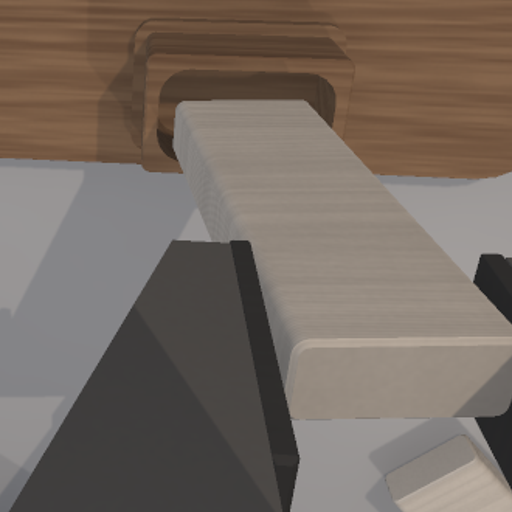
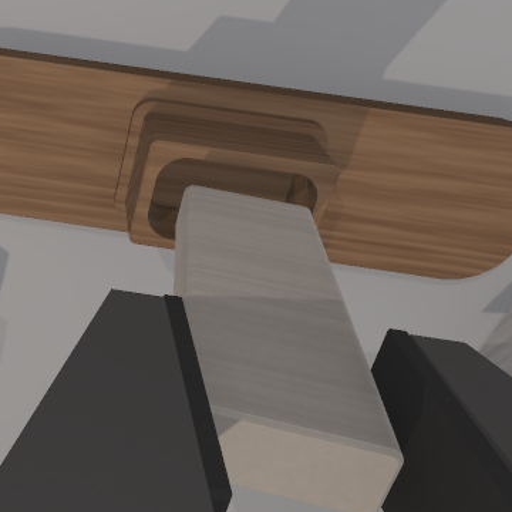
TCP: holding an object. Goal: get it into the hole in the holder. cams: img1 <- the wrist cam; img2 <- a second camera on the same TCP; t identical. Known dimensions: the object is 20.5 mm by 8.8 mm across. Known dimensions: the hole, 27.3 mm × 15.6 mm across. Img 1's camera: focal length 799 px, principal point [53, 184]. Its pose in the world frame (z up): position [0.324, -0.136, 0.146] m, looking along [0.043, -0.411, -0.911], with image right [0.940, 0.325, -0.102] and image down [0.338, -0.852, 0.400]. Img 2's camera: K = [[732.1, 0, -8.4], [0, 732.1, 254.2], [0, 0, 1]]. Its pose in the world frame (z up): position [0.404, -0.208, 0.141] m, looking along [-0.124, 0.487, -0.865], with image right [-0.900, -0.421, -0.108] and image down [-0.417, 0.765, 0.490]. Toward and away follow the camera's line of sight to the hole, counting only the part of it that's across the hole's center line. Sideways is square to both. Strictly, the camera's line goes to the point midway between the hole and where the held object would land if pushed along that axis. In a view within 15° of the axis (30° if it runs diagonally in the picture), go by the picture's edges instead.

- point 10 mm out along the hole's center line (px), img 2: [241, 234]
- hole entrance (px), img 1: [244, 119]
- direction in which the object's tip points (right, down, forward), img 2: [0.23, -0.44, 0.87]
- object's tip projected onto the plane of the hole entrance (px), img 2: [237, 208]
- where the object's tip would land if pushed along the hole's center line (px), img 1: [237, 118]
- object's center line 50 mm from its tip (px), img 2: [270, 399]
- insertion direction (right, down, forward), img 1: [0.10, -0.40, 0.91]
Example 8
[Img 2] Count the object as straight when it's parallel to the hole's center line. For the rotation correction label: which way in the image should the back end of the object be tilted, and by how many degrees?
Right, 5.1°
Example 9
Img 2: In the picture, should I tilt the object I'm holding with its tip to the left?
Yes
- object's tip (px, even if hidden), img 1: [239, 126]
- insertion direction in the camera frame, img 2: [0.11, -0.49, 0.86]
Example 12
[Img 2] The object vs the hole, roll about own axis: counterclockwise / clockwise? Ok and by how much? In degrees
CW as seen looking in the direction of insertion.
0.0 degrees
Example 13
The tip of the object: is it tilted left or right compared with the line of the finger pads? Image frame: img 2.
right
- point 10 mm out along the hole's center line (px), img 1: [252, 141]
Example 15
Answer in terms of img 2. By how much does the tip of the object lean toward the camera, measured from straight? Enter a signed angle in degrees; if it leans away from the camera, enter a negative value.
-5.9°
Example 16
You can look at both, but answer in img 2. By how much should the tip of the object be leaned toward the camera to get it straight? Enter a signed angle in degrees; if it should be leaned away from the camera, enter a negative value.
5.9°
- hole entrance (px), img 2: [230, 207]
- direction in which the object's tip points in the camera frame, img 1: [-0.03, -0.43, 0.90]
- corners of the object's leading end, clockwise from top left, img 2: [188, 185], [308, 209], [293, 250], [177, 227]
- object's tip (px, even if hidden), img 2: [241, 218]
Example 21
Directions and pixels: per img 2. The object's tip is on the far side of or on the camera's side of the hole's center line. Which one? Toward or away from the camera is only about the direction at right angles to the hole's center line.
far side
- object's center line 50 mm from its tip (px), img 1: [361, 314]
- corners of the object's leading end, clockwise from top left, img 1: [178, 102], [306, 102], [299, 149], [175, 149]
